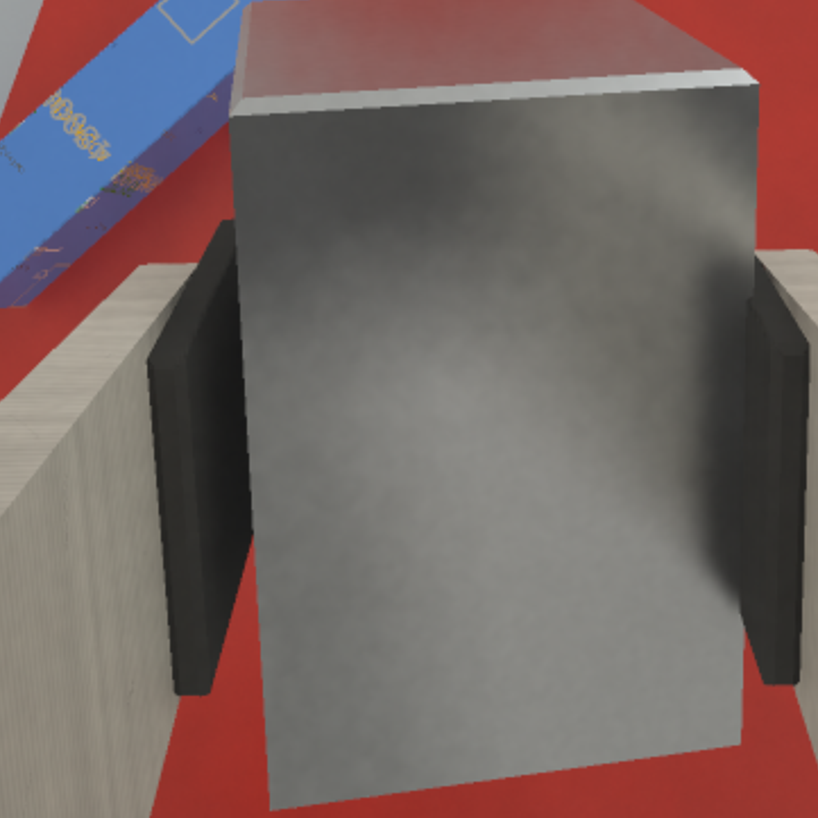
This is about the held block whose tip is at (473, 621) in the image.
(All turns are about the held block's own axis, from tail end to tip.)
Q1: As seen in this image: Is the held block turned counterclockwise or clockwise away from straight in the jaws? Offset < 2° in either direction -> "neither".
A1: counterclockwise
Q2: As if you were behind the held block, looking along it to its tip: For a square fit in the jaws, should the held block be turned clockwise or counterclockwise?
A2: clockwise
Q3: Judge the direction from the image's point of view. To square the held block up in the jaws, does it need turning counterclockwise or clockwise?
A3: clockwise
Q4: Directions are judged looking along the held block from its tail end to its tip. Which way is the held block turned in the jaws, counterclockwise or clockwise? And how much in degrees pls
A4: counterclockwise, 9°
